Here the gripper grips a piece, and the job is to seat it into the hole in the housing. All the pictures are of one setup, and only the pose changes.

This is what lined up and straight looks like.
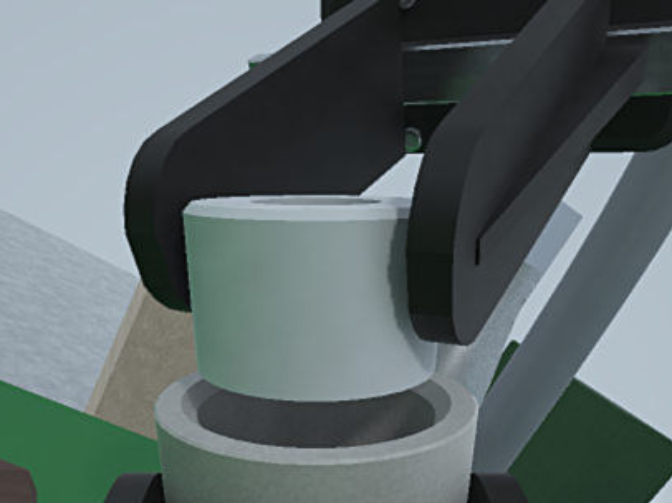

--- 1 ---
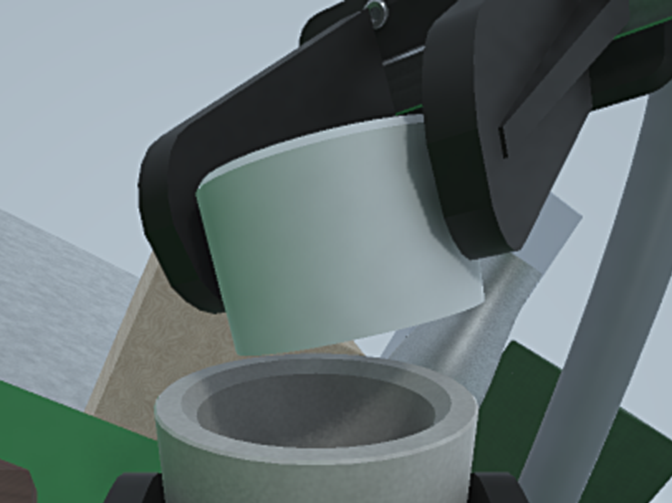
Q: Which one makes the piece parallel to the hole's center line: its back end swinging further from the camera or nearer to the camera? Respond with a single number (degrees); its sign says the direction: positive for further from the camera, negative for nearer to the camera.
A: -8
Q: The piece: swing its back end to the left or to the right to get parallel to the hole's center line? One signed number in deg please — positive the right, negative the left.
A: +12
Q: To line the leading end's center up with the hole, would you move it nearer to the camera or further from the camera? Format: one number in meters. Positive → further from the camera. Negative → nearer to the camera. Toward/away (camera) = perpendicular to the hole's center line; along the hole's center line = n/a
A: +0.002
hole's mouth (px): (316, 395)
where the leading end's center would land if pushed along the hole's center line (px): (355, 400)
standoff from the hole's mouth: 0.010 m

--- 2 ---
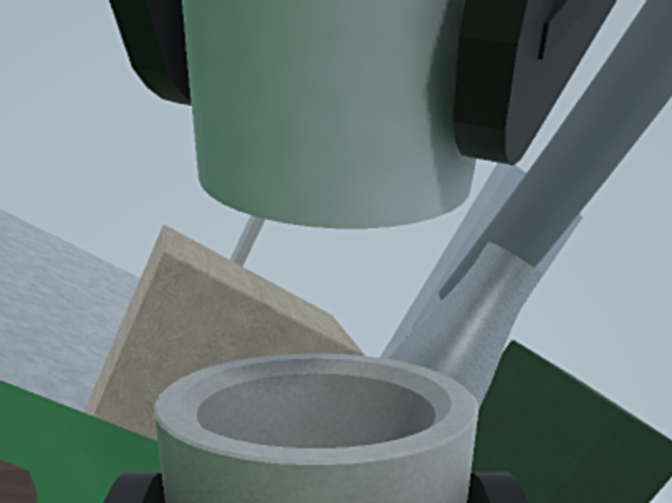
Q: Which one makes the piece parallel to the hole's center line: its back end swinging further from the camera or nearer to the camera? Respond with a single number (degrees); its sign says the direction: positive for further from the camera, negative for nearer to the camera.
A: +16
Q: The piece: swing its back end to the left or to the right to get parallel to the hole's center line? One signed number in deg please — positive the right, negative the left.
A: -2
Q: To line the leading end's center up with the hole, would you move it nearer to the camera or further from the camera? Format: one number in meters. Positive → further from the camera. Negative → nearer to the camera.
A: +0.001
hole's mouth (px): (316, 395)
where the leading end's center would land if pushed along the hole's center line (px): (332, 396)
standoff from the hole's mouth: 0.028 m

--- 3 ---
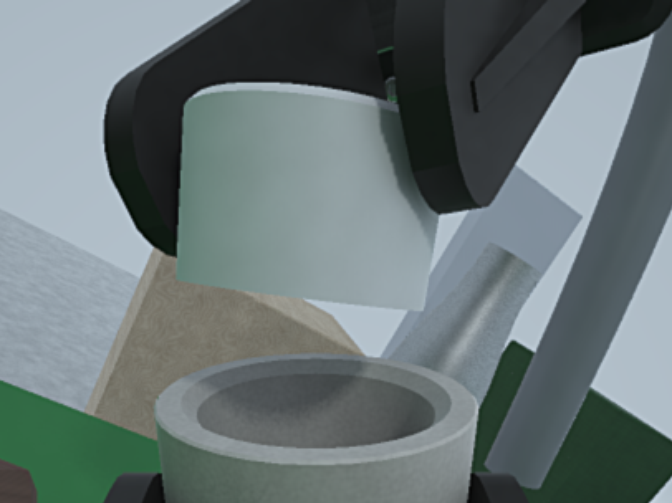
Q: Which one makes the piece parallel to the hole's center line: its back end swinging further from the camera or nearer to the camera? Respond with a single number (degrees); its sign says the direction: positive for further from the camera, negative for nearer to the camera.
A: -9
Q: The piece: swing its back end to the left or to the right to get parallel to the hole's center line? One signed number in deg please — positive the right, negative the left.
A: -7
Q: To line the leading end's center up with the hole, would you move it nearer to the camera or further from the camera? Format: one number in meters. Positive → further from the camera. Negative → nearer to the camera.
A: -0.001
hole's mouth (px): (316, 395)
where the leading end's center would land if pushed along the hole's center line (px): (302, 393)
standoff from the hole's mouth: 0.014 m

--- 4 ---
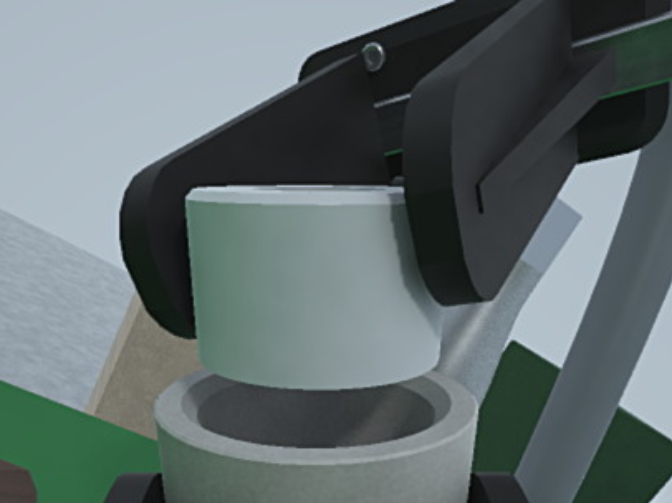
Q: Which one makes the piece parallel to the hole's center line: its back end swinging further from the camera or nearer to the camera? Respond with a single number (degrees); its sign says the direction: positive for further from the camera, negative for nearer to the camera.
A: 0
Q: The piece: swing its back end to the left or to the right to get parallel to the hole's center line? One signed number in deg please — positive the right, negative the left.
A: 0
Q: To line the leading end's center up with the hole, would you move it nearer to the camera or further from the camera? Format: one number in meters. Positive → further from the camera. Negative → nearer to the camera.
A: 0.000
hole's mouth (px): (316, 395)
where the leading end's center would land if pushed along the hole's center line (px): (318, 395)
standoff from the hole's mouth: 0.006 m

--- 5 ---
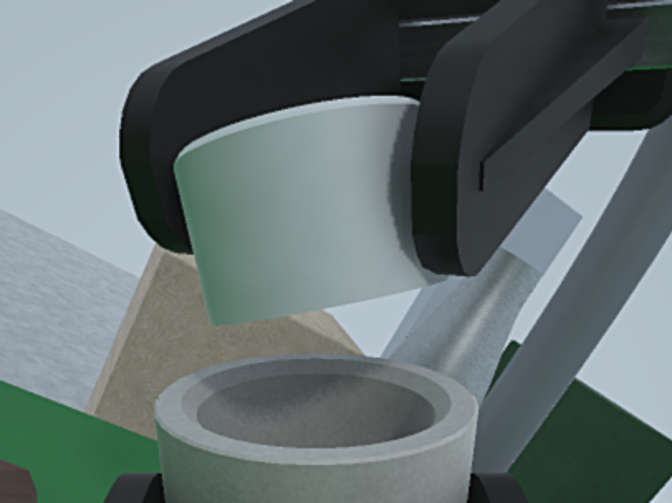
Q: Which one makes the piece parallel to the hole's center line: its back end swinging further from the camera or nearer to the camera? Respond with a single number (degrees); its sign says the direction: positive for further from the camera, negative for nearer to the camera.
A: -8
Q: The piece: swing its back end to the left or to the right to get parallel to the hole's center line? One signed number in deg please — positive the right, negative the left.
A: +11
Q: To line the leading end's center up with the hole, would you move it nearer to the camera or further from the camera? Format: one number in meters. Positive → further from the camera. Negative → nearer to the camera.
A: -0.003
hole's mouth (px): (316, 395)
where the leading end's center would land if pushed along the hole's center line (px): (327, 388)
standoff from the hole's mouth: 0.013 m

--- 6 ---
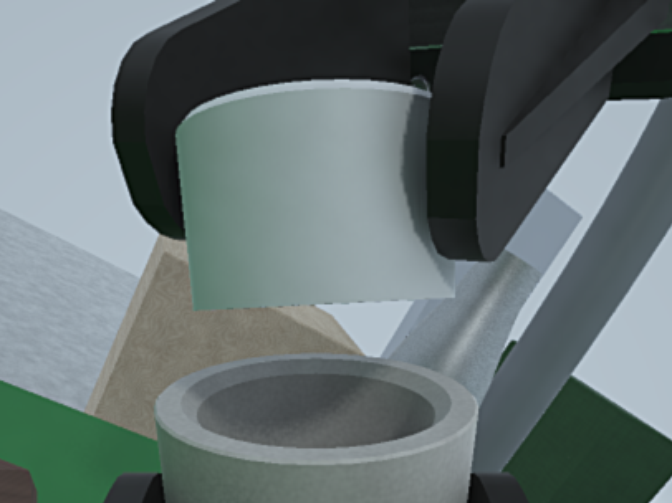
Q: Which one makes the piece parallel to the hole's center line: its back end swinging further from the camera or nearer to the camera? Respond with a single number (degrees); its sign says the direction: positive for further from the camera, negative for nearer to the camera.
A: -11
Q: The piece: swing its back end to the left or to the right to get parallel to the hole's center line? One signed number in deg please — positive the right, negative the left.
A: +3
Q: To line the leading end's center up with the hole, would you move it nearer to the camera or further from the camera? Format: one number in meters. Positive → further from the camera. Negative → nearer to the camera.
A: +0.004
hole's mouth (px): (316, 395)
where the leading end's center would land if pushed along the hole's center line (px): (322, 404)
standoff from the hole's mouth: 0.013 m
